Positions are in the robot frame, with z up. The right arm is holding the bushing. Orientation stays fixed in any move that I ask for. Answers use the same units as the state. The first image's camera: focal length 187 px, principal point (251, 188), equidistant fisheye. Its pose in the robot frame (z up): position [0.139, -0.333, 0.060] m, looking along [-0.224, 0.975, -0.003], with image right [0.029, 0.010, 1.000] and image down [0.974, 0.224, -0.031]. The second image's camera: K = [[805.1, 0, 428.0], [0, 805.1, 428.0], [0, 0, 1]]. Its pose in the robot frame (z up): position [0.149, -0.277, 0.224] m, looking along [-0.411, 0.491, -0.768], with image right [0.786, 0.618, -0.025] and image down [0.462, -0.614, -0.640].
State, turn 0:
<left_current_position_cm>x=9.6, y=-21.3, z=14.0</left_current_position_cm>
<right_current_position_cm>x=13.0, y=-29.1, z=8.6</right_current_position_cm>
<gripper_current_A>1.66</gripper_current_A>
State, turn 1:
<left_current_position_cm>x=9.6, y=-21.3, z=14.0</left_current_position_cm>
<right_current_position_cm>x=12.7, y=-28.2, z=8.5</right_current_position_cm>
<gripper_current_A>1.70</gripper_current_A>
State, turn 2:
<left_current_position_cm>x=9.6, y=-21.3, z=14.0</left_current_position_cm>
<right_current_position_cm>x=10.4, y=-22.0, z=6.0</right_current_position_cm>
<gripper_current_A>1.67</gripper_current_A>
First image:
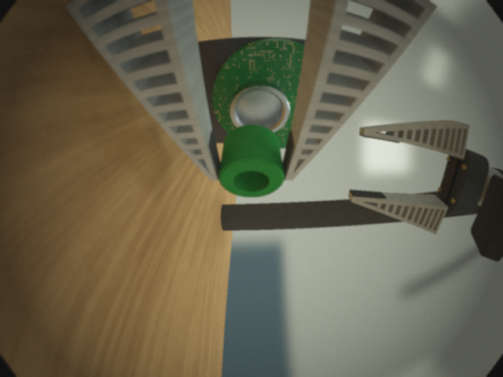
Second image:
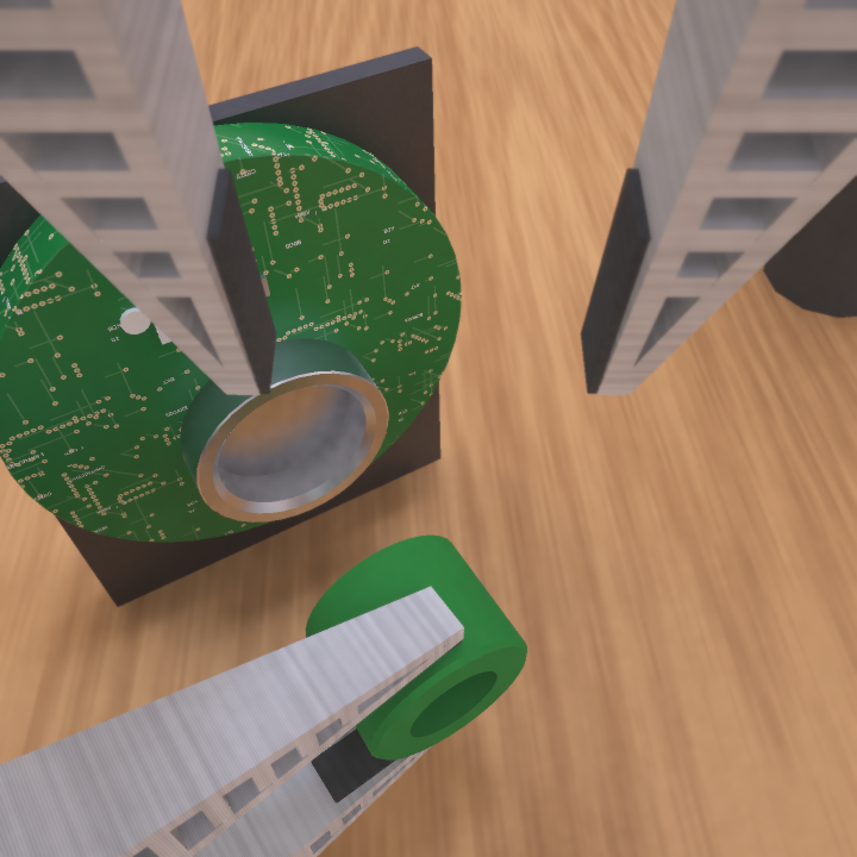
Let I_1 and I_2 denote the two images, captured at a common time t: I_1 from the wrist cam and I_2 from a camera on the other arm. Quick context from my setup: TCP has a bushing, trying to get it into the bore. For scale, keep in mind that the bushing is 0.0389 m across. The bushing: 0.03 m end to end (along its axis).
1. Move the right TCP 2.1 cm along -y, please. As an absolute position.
x=10.4, y=-24.1, z=6.0
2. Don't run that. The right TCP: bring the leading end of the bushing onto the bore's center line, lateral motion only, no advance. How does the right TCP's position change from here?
x=-0.1, y=-0.2, z=0.8
